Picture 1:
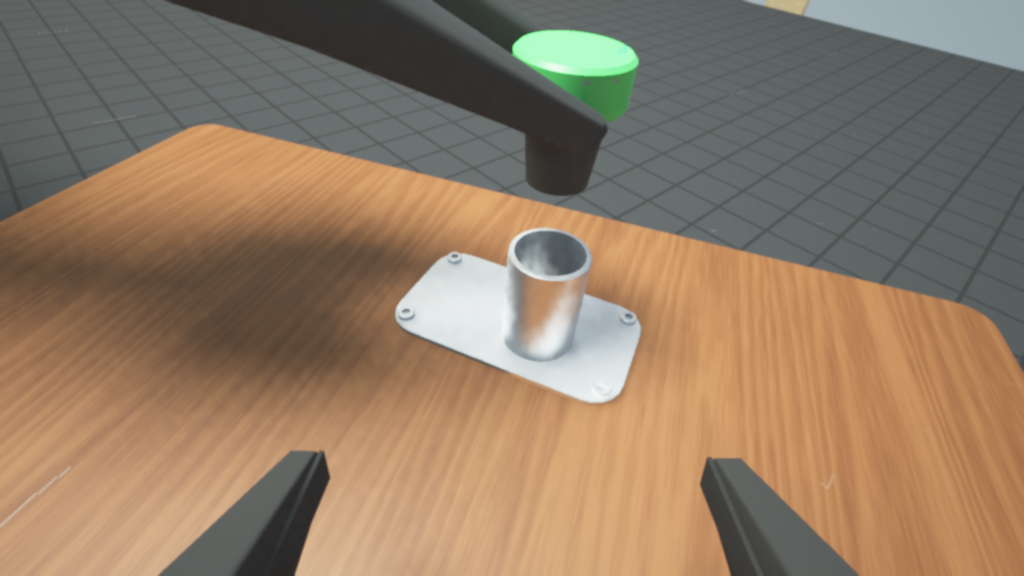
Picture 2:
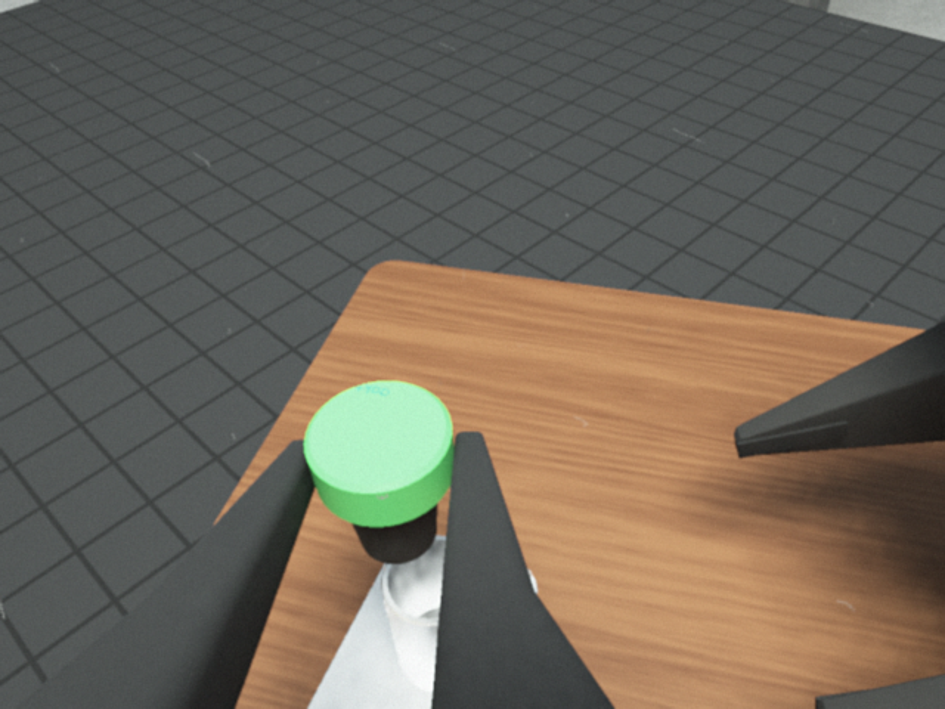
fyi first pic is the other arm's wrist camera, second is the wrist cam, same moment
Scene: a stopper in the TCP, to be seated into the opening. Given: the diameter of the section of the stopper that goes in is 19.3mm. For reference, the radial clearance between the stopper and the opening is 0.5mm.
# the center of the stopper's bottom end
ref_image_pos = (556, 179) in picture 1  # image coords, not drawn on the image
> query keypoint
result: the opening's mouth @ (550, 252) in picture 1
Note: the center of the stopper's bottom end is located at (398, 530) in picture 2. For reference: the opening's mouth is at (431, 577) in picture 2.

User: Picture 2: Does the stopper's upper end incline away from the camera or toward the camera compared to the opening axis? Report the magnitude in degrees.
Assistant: 0 deg
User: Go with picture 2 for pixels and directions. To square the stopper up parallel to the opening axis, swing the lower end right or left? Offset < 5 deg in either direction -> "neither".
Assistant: neither
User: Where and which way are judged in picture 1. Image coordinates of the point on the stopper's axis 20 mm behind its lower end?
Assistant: (568, 102)
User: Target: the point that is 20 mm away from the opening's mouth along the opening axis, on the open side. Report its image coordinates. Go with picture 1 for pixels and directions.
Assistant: (560, 189)
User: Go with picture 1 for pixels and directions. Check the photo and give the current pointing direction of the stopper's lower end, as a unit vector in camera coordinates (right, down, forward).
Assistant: [-0.07, 0.74, 0.67]
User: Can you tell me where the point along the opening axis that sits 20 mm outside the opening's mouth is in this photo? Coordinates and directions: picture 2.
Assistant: (423, 526)
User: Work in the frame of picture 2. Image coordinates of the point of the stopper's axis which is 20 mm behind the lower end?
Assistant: (386, 470)
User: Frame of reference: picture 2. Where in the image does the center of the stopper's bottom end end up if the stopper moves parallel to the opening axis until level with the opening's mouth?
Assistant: (409, 581)
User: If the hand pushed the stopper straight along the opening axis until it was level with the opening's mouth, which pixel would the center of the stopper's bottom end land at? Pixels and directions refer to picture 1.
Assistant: (547, 240)
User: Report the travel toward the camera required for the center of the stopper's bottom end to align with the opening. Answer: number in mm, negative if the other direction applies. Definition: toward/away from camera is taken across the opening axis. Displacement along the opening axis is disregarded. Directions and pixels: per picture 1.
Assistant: 5.0
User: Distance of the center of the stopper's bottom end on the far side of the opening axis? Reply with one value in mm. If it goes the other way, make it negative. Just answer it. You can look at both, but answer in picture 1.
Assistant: 5.0
